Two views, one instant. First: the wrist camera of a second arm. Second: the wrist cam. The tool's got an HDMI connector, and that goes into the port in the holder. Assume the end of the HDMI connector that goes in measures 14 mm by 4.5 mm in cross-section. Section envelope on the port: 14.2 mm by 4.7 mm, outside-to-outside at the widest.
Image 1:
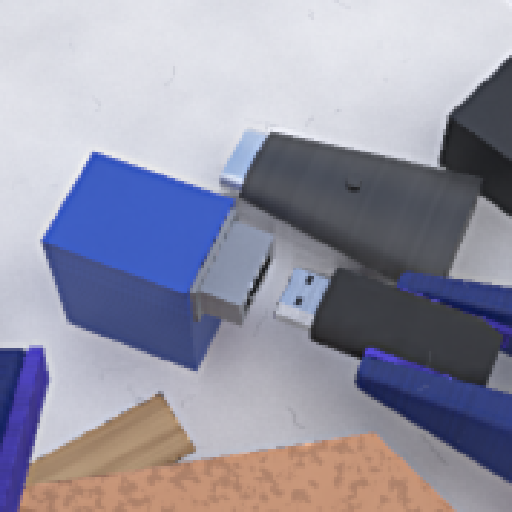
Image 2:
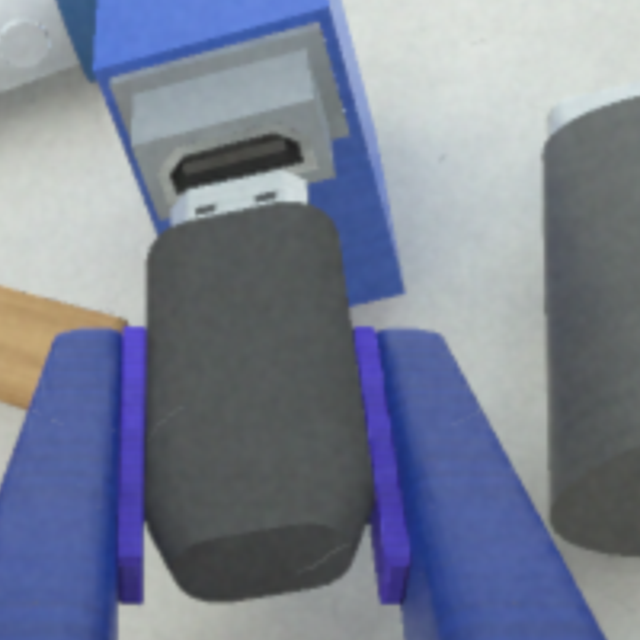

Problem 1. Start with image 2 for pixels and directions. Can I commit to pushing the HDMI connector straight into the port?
No. Turn the HDMI connector 2.5° counterclockwise, as seen from its back end. Then slide it straight in.
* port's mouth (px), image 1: (258, 281)
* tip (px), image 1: (286, 289)
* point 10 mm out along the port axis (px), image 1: (298, 295)
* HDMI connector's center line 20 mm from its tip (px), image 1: (368, 319)
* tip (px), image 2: (238, 196)
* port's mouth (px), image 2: (234, 161)
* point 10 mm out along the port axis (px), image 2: (237, 217)
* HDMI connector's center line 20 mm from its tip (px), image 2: (246, 321)
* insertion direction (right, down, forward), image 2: [0.00, -0.66, 0.75]
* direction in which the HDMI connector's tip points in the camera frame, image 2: [0.00, -0.66, 0.75]
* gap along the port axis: 7 mm
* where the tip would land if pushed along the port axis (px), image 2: (236, 158)
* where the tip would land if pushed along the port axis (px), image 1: (258, 279)
